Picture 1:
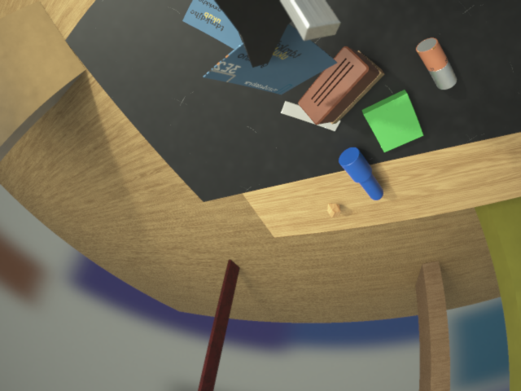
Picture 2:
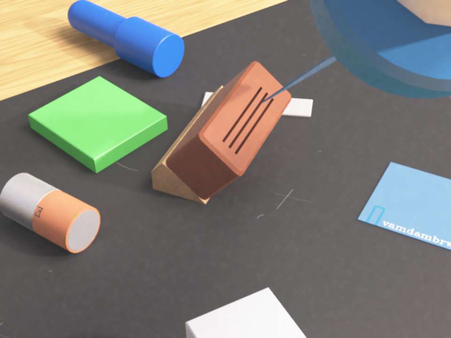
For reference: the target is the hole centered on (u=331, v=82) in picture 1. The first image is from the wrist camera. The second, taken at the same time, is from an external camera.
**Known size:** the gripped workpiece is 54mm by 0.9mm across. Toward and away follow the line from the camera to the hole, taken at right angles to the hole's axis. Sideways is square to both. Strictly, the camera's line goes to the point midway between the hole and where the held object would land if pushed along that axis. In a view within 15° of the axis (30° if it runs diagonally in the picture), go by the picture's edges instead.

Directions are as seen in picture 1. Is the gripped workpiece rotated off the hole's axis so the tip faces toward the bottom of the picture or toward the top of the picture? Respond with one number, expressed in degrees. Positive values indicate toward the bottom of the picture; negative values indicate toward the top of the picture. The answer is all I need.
9
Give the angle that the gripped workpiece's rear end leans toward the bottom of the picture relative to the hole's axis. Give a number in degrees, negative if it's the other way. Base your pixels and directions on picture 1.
-9
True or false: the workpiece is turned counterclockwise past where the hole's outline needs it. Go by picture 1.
False
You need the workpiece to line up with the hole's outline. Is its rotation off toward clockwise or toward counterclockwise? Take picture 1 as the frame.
It's off toward clockwise.
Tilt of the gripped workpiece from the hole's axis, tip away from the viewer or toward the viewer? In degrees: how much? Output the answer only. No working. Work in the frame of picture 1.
away, 7 deg
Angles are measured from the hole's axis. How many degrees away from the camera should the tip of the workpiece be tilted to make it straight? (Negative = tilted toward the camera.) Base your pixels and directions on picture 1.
-7°
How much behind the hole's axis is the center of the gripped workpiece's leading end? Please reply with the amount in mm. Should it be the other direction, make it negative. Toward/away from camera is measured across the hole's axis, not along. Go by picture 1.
-1.2
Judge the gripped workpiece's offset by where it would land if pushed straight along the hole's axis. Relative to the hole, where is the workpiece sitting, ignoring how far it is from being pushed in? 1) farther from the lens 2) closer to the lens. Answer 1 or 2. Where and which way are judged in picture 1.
2
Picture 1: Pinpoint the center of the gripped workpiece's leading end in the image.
(308, 78)
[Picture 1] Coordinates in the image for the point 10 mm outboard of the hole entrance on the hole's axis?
(326, 82)
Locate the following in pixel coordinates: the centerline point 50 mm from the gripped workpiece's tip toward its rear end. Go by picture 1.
(274, 63)
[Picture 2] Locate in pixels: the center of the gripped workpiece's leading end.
(296, 82)
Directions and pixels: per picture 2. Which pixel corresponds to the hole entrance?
(249, 119)
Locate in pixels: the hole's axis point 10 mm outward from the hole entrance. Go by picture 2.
(259, 110)
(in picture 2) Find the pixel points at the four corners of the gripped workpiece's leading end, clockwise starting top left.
(263, 100), (327, 63), (328, 65), (264, 102)
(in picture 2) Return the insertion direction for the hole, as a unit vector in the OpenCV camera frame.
[-0.57, 0.42, 0.71]
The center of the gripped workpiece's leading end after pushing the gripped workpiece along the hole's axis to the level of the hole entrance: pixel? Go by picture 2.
(247, 120)
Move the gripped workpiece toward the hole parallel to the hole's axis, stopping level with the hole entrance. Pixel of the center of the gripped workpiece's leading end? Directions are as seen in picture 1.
(332, 81)
